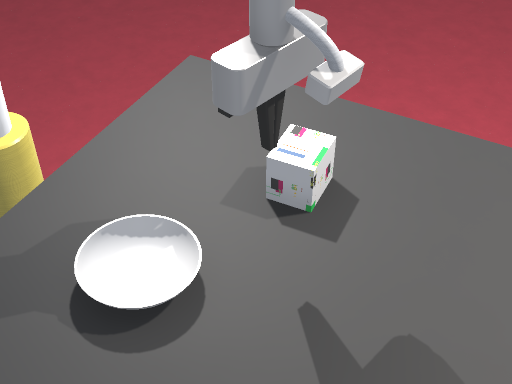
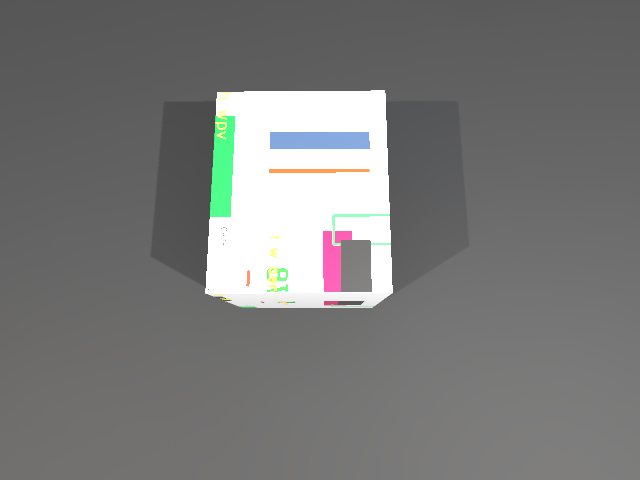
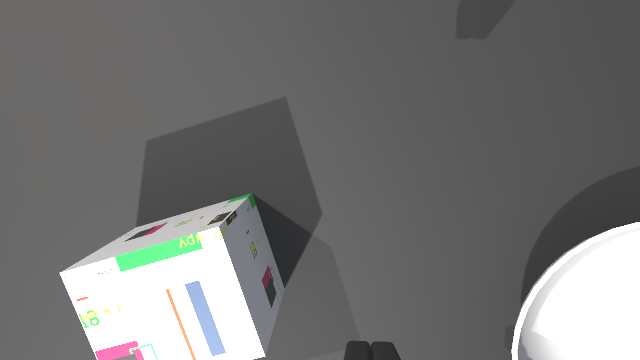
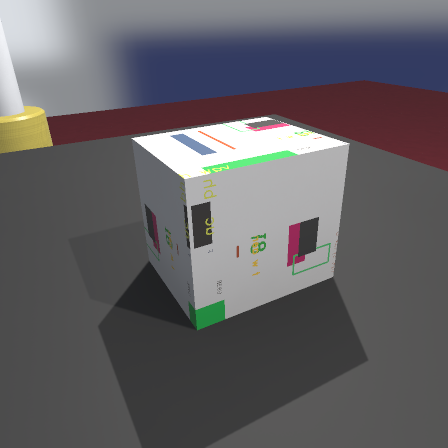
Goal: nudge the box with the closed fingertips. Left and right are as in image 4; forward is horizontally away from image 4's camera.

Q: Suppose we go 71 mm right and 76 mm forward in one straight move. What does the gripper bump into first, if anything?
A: Nothing
